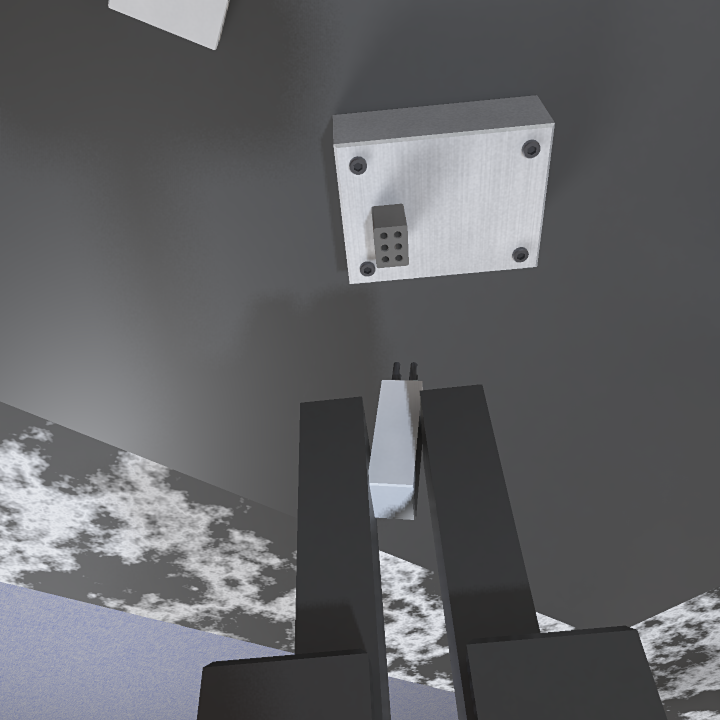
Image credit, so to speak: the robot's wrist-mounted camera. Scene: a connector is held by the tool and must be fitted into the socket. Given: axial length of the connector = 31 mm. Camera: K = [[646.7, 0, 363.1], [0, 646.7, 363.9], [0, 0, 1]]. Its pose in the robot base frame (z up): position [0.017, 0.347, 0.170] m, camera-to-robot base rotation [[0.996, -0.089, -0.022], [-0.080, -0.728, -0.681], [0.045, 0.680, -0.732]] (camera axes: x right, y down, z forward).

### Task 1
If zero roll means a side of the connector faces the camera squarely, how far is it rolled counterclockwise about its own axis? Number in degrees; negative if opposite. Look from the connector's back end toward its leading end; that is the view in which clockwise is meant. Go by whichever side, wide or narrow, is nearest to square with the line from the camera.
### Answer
7

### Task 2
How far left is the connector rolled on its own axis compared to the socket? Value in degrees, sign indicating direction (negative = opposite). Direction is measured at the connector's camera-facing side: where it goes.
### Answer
1

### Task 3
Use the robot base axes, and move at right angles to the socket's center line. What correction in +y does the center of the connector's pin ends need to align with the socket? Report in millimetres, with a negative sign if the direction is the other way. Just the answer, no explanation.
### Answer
4.1

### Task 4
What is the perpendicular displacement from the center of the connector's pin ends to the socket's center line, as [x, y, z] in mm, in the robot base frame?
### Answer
[0.4, 4.1, 0.0]

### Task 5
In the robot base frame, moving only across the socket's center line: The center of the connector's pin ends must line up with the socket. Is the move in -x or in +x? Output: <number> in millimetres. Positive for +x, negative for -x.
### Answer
0.4

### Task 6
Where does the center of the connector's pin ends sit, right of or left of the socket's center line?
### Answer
left

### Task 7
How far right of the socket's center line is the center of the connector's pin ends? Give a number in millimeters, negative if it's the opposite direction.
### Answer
-0.6

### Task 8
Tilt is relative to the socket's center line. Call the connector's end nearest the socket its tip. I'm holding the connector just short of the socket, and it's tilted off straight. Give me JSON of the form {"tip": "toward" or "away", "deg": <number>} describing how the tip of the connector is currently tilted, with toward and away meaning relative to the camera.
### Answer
{"tip": "toward", "deg": 3}

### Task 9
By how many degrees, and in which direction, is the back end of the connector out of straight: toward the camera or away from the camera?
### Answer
3°, away from the camera

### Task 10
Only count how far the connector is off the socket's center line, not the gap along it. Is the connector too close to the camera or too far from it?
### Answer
Too far

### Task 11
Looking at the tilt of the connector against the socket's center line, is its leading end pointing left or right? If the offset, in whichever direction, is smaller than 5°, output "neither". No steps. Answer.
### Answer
right

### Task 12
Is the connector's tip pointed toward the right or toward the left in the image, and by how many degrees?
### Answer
Toward the right, 10°

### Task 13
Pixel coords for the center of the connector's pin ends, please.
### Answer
(406, 375)

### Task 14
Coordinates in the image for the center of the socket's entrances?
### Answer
(391, 247)

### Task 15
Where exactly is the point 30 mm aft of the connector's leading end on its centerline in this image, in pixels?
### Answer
(392, 500)

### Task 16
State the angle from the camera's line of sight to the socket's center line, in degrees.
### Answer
33°

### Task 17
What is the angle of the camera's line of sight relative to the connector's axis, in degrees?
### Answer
48°

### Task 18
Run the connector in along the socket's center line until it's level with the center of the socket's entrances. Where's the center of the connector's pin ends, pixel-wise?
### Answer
(391, 261)

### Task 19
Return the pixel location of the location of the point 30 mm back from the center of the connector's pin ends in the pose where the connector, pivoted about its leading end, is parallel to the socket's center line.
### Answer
(422, 493)
